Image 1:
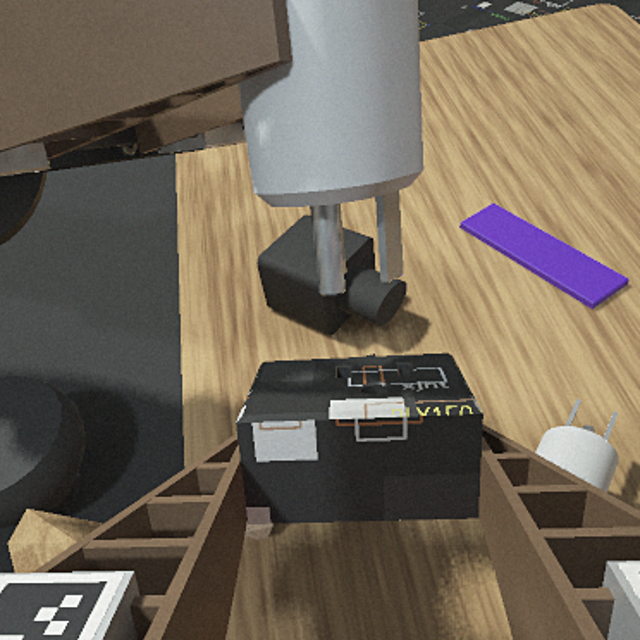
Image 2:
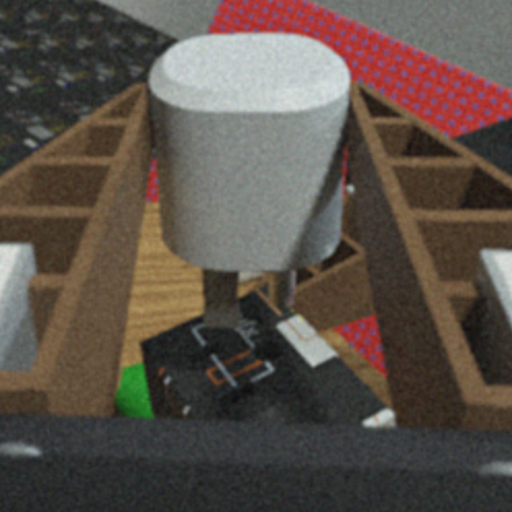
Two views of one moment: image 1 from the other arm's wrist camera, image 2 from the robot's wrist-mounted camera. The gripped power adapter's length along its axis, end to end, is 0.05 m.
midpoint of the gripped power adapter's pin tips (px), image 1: [349, 285]
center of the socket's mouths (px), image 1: [375, 378]
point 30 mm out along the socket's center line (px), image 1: [371, 220]
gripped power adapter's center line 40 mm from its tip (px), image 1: [327, 37]
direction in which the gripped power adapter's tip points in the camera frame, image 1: [0.11, 0.90, 0.41]
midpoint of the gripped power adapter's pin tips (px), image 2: [250, 301]
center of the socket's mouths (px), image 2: [242, 361]
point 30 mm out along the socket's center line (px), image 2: [230, 242]
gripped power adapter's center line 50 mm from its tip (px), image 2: [247, 61]
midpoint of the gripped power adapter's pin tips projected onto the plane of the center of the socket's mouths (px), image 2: [256, 374]
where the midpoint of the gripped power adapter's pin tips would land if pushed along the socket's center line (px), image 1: [353, 380]
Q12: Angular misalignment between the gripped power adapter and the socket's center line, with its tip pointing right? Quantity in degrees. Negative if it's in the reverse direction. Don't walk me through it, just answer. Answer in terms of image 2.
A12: -3
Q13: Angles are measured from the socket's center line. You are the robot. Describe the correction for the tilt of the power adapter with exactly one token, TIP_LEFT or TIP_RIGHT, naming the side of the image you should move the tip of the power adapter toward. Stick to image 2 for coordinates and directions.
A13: TIP_RIGHT
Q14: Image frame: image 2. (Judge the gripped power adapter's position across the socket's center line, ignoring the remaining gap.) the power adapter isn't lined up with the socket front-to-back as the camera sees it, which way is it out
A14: forward, toward the camera
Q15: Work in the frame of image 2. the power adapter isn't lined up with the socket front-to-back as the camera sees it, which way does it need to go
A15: back, away from the camera
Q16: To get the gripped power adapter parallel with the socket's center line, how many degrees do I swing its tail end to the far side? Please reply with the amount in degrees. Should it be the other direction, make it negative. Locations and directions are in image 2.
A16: 1
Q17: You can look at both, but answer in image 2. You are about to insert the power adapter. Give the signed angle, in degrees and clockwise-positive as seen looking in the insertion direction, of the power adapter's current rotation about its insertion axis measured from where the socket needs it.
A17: +31°
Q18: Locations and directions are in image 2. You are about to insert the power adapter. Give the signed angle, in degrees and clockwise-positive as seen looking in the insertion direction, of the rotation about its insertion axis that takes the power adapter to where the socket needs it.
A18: -31°
